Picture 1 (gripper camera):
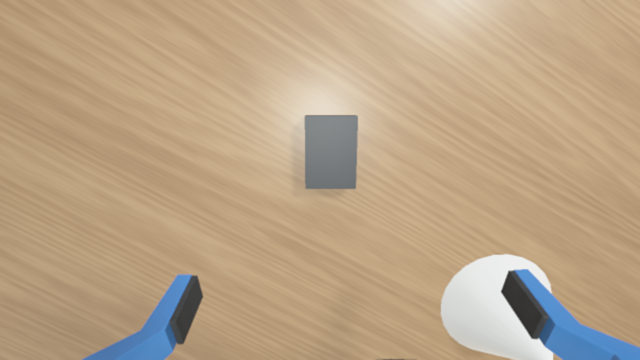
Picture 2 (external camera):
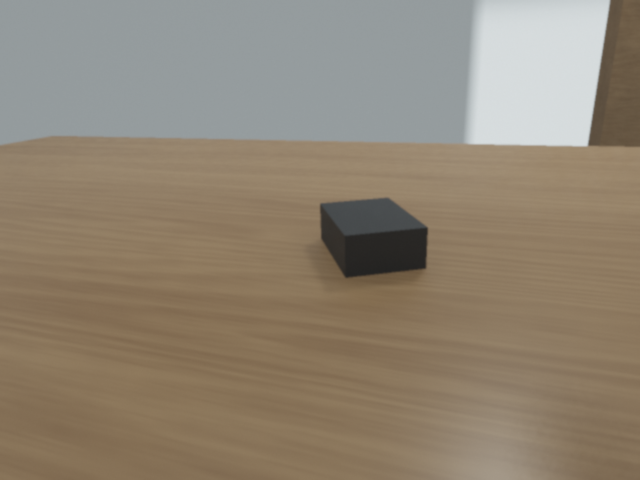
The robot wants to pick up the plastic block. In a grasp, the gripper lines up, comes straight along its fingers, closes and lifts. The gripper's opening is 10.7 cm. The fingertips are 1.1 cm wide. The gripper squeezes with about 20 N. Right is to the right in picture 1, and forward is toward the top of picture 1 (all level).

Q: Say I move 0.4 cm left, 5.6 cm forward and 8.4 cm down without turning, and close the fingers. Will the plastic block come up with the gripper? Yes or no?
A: Yes

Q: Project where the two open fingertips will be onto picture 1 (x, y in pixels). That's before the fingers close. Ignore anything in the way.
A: [241, 118] and [426, 114]

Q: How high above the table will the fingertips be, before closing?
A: 1.0 cm
